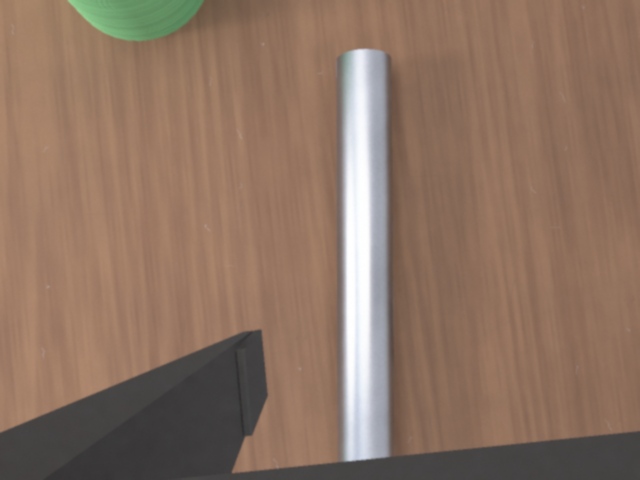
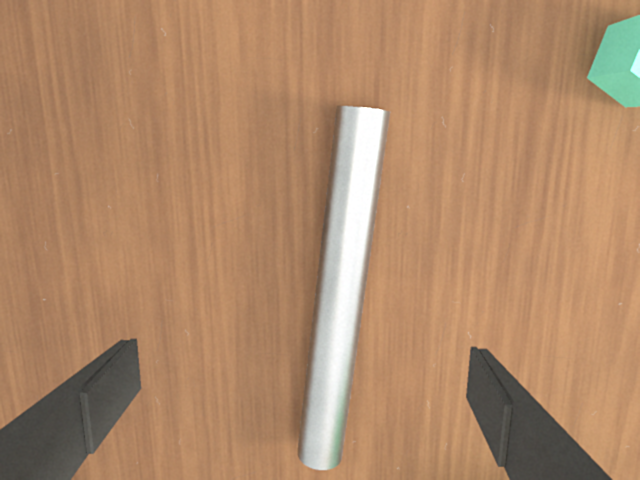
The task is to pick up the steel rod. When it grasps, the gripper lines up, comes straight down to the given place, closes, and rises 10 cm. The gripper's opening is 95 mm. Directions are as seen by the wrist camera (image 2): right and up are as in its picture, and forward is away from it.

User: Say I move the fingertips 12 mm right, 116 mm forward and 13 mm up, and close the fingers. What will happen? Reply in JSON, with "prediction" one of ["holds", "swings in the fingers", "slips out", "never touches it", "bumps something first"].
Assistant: {"prediction": "holds"}
